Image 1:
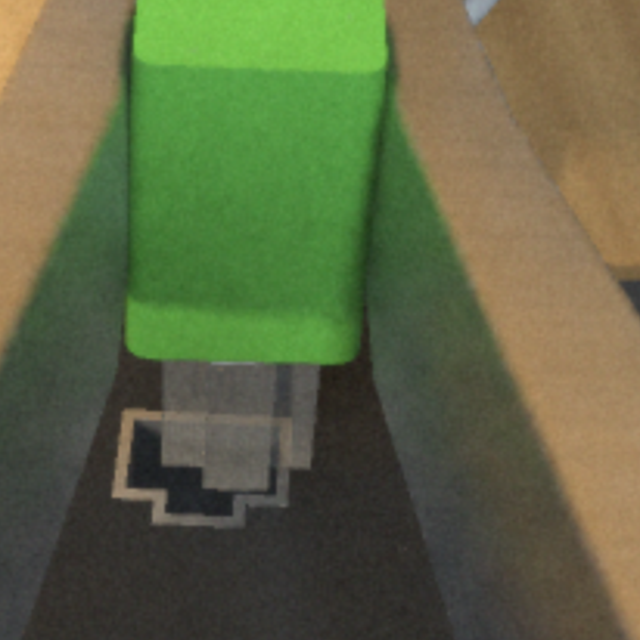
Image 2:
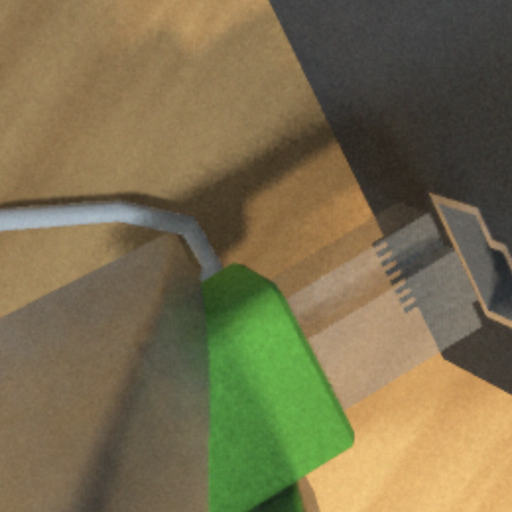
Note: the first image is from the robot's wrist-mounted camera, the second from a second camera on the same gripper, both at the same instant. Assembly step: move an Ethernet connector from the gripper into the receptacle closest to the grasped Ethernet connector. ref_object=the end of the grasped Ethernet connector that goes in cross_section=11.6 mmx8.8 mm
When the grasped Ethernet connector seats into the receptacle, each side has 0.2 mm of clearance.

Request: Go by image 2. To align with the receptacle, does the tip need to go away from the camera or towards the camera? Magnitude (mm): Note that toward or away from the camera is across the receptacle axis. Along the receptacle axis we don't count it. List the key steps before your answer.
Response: Image 2: tip at (441, 262), receptacle at (482, 264)
Image 1: tip at (236, 436), receptacle at (204, 457)
Let g be the gap along the axis, d the offset away from image 2's camera, and s the offset downward in image 2
s ≈ -2.1 mm
In image 2 it looks 2.8 mm out along the axis: 0.94 g + 0.33 d = 2.8
In image 1 it looks 1.6 mm out along the axis: 0.6 g + 0.74 d - 0.29 s = 1.6
Solving: g = 3.5 mm, d = -1.5 mm
So: 1.5 mm away
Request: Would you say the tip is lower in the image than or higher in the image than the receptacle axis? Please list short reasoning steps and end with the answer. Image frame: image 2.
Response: Tip at (441, 262), receptacle at (482, 264)
Gap along the axis ≈ 3.5 mm
Pushed straight in, it lands at (473, 241)
Its miss has a component of 24.0 px up in the image
Scale that way ≈ 11.23 px/mm
Offset = 24.0 / 11.23 = 2.1 mm
So: higher
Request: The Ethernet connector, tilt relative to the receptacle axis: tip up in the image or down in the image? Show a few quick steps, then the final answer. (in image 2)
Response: Tip at (441, 262)
20 mm back along its center line: (249, 379)
If it were straight, that would be at (254, 384)
The difference has a component of 6.9 px up in the image
At about 11.49 px/mm, that's 6.9 / 11.49 = 0.6 mm
Its tail end leans asin(0.6 / 20) = 2° that way, so its tip points down in the image
So: down
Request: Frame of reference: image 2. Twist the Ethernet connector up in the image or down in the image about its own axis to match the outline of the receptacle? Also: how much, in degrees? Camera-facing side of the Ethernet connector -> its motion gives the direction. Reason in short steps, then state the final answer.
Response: Across its tip, its midline runs from (414, 206) to (467, 317)
Matched to the receptacle, that would run from (416, 206) to (465, 316)
So it's rolled about 3° up in the image
So: 3° down
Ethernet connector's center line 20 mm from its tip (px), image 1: (246, 261)
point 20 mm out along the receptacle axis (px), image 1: (206, 293)
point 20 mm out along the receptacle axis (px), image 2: (298, 384)
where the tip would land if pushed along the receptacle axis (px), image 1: (235, 463)
